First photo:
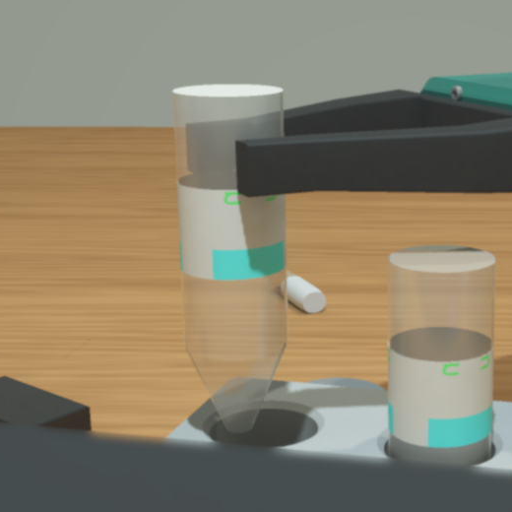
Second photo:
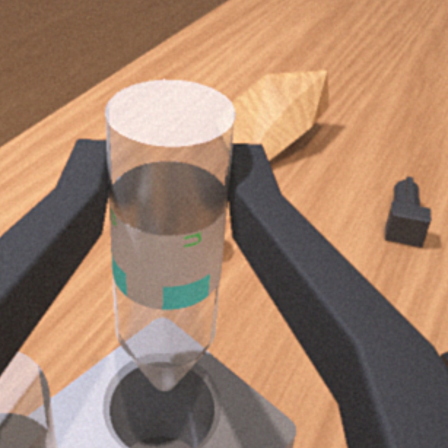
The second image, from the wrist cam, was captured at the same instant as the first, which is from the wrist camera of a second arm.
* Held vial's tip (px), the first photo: (239, 427)
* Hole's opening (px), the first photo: (263, 423)
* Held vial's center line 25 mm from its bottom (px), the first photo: (236, 343)
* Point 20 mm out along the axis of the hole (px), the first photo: (261, 357)
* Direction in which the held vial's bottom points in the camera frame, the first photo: [-0.01, 0.97, 0.25]
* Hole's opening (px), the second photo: (162, 402)
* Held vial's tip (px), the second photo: (164, 380)
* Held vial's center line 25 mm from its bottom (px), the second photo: (165, 324)
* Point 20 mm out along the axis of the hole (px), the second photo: (163, 358)
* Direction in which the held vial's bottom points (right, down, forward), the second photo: [-0.03, 0.84, 0.54]
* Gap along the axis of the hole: 0.02 cm
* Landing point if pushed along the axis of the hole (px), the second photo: (164, 380)
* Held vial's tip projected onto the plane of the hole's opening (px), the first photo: (239, 428)
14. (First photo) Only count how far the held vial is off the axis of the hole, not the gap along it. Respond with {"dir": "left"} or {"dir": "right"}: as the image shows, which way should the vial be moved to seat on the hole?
{"dir": "right"}
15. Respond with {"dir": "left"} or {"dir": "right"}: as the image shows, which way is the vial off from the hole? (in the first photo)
{"dir": "left"}
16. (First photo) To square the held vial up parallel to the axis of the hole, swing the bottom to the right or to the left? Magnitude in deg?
Right, 0.2°
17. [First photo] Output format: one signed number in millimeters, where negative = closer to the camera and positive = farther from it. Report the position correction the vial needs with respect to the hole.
2.3
